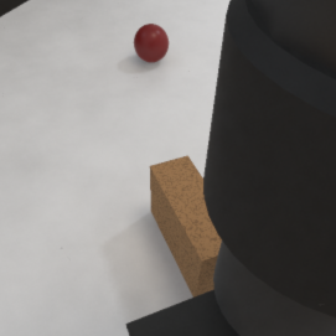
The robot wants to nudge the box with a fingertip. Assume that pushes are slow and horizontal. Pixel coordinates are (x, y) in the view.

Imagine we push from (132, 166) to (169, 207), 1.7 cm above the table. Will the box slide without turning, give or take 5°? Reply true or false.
true
